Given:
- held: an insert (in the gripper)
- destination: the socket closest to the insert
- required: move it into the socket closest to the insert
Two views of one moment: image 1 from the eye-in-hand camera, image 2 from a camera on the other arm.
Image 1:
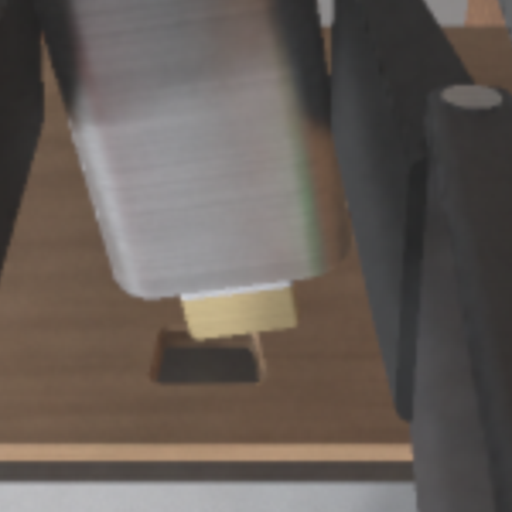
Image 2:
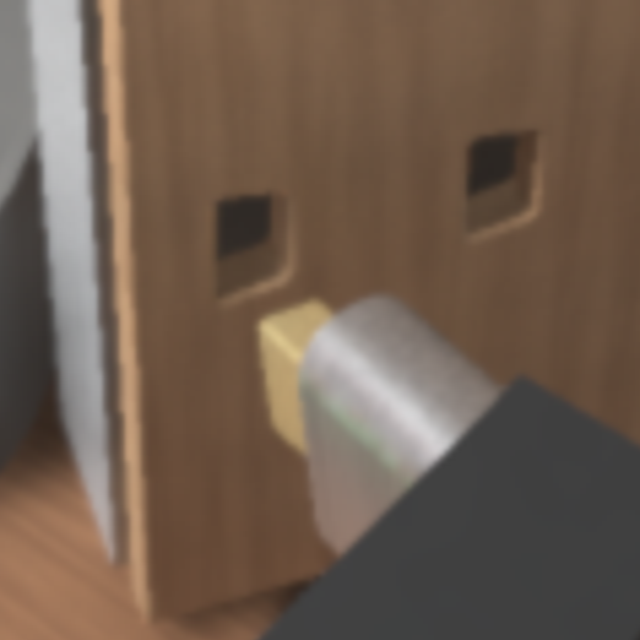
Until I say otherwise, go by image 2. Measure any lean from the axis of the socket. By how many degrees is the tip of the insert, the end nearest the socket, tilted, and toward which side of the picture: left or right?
17° to the left
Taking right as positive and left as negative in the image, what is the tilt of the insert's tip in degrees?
-17°
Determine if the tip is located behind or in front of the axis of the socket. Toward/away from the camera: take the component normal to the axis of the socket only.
behind
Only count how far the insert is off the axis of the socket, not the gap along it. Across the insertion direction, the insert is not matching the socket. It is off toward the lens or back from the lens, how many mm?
Back from the lens, 5.1 mm.
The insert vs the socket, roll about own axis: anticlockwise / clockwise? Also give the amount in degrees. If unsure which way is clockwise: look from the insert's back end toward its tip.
anticlockwise, 3°
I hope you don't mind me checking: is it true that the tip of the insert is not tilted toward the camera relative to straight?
Yes
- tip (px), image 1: (245, 312)
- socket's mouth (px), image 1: (208, 354)
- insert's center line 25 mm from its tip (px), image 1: (216, 180)
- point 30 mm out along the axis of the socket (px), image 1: (208, 254)
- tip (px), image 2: (295, 358)
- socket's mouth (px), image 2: (252, 246)
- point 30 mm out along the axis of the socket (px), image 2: (346, 462)
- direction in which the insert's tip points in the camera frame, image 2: [-0.60, -0.41, 0.68]
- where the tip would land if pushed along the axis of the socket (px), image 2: (260, 277)
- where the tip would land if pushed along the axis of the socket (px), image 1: (243, 349)
